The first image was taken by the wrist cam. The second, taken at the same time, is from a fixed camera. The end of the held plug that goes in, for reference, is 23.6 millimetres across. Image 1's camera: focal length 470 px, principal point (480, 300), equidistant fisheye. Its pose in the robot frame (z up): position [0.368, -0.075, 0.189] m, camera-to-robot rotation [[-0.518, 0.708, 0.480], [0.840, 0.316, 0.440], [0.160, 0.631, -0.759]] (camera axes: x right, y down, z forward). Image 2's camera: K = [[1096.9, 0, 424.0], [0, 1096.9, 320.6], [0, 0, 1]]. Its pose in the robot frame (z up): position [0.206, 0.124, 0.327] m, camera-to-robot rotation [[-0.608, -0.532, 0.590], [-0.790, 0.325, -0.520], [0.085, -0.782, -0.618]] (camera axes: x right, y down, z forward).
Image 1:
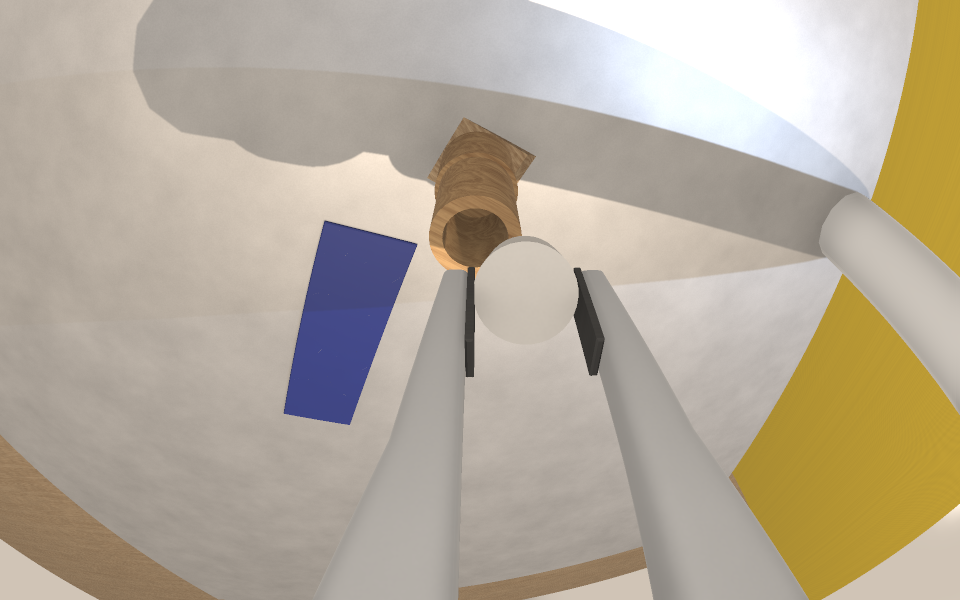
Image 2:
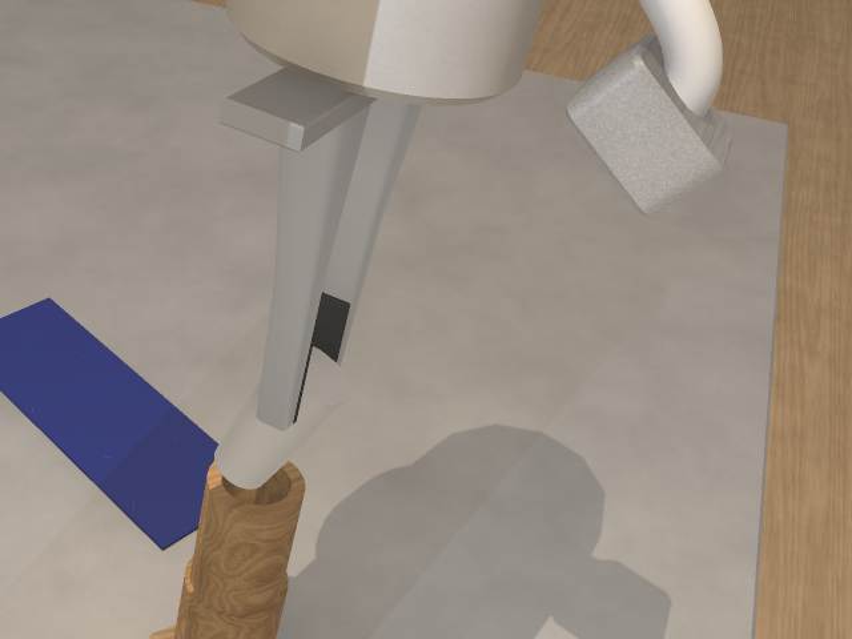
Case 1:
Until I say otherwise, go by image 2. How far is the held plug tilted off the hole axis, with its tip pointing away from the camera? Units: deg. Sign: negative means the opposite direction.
3.0
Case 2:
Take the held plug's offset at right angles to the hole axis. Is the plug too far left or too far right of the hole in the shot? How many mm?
Left, 6 mm
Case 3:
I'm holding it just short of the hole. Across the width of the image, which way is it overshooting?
To the left.
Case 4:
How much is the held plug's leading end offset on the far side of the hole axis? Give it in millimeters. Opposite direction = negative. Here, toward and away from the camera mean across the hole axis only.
-15
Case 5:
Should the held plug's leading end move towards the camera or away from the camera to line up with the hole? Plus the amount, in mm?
15 mm away
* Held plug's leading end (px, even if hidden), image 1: (524, 265)
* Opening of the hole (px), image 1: (475, 238)
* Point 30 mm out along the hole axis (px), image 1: (474, 282)
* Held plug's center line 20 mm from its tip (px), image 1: (524, 275)
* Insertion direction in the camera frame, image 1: [0.00, -0.56, 0.83]
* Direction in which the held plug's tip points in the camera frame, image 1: [0.08, -0.22, 0.97]
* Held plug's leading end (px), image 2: (240, 465)
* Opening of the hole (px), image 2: (256, 481)
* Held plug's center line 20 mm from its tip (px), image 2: (271, 426)
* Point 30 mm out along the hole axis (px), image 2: (270, 412)
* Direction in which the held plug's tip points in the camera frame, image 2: [-0.57, 0.67, 0.47]
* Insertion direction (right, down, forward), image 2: [-0.23, 0.83, 0.51]
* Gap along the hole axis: 18 mm
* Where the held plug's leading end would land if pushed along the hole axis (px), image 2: (232, 507)
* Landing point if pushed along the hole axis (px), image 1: (520, 240)
